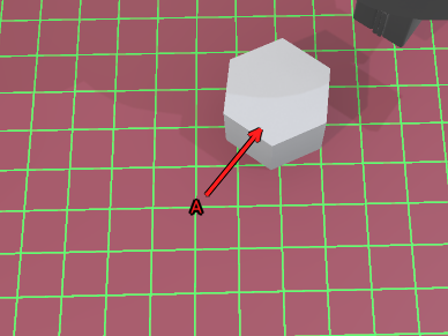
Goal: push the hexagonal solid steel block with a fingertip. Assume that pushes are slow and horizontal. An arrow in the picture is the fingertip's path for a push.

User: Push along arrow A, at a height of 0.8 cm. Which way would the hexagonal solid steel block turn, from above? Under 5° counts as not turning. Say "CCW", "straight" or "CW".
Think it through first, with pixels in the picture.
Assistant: The push goes from (207, 194) to (259, 130).
In the picture, it goes mostly up.
The center of mass is at (276, 105). Projected to the push's height, it's at (276, 110).
The push's line passes through the center of mass.
Pushing up, through the center of mass, slides it with almost no turn.
Answer: straight
